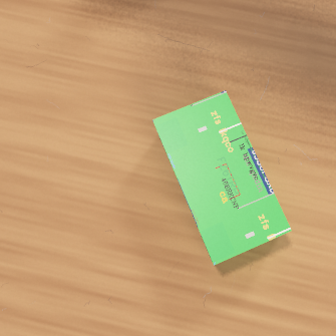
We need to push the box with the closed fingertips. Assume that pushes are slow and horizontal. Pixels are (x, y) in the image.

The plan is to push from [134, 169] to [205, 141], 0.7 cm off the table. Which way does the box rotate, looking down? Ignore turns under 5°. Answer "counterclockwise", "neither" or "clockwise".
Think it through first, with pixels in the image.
In the image, it goes mostly right.
The center of mass is at [219, 178].
The push's line passes above the center of mass.
Pushing right, above the center of mass, turns it clockwise.
Answer: clockwise
